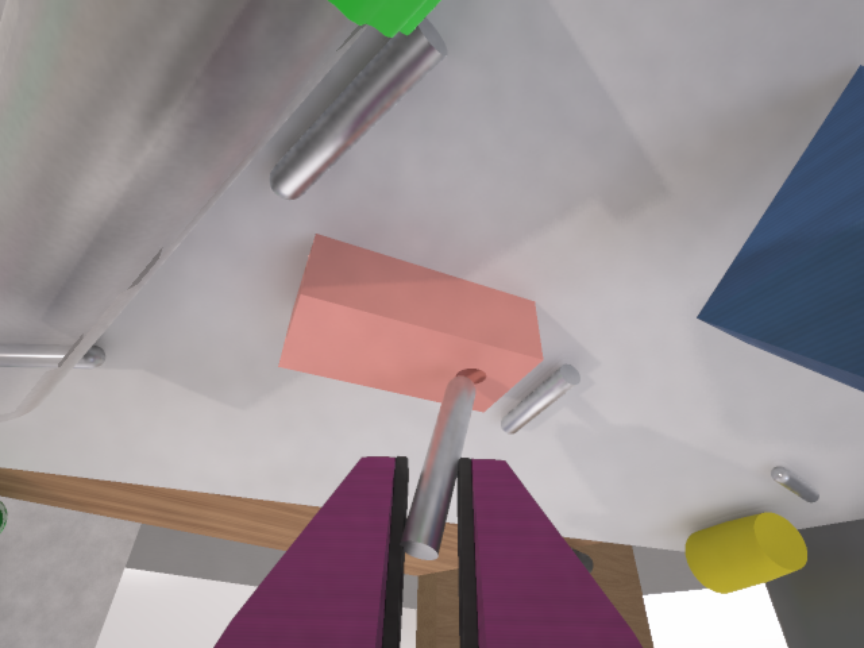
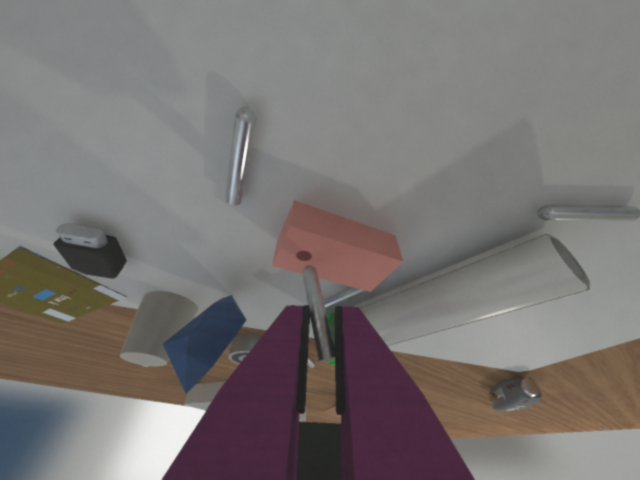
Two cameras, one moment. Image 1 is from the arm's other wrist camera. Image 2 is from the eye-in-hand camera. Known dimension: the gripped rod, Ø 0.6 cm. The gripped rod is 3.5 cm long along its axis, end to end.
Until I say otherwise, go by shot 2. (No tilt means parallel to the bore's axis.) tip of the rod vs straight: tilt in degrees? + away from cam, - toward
-8°
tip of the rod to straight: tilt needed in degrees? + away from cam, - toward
+8°
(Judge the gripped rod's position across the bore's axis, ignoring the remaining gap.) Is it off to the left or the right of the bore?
right
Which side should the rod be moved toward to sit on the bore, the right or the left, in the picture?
left
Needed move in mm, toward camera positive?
3.0 mm
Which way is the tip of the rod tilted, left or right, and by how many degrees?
Left, 14 degrees
